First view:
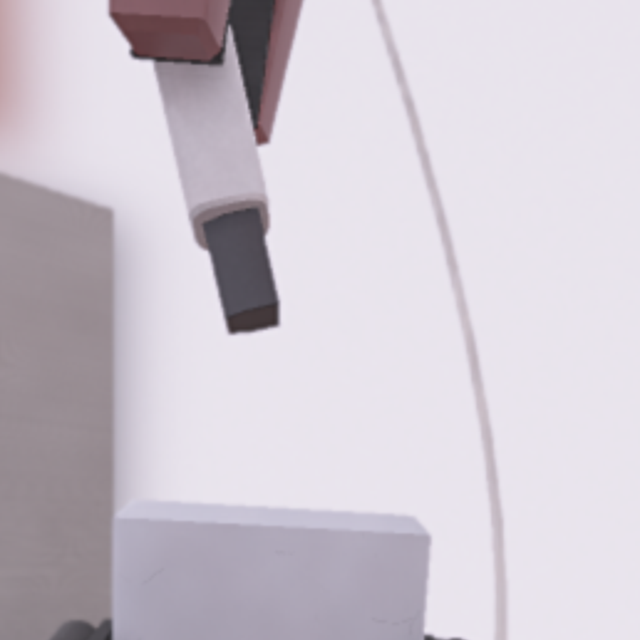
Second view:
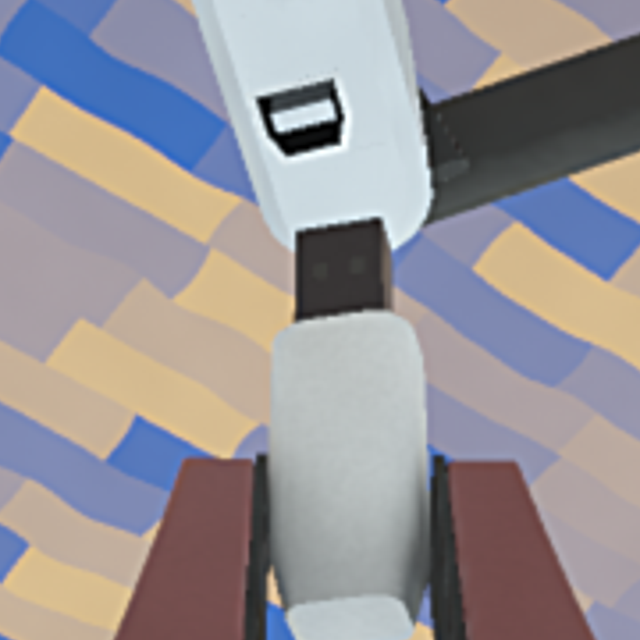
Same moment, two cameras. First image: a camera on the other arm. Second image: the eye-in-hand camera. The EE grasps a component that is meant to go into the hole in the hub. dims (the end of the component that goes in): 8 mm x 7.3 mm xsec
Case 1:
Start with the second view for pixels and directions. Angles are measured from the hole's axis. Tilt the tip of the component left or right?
Left
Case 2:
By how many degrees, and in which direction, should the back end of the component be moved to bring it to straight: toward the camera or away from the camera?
16°, toward the camera
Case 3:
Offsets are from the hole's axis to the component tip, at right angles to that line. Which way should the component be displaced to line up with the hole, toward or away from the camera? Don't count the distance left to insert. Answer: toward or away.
toward
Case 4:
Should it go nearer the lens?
Yes
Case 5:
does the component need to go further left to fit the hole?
yes
